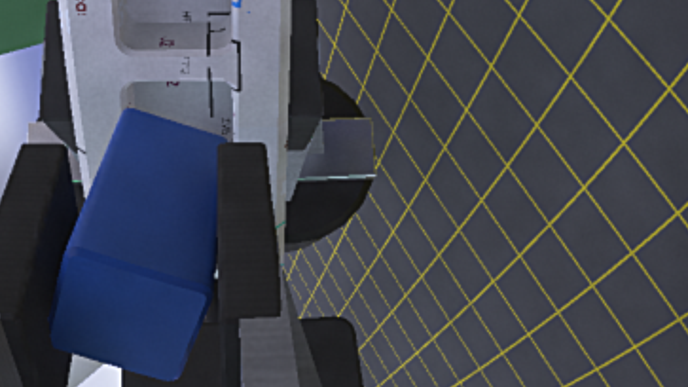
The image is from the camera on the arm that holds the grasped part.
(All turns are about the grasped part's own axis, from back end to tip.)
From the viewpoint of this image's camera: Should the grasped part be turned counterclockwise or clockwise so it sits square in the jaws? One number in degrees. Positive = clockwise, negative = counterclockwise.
-19
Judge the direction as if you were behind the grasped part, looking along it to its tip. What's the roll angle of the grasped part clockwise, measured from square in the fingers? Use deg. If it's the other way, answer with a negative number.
19
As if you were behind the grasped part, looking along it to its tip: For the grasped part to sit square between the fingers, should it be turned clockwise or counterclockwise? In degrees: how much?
19 deg counterclockwise
